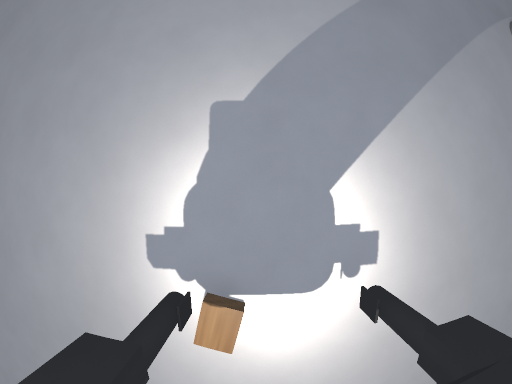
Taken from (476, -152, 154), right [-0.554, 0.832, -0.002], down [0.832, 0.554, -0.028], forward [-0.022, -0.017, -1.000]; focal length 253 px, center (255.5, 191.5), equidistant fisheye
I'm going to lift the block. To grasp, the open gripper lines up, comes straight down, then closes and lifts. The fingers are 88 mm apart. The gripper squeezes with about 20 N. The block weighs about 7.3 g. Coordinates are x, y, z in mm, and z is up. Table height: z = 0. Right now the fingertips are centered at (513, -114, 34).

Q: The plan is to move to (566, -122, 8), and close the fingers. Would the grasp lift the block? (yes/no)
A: yes

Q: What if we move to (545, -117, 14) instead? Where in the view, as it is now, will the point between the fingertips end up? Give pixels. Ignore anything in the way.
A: (242, 326)

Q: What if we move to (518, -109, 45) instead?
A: (282, 324)

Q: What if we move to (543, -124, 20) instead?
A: (232, 322)

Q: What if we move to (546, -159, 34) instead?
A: (171, 303)

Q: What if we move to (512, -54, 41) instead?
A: (367, 351)

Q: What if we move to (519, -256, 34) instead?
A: (69, 161)
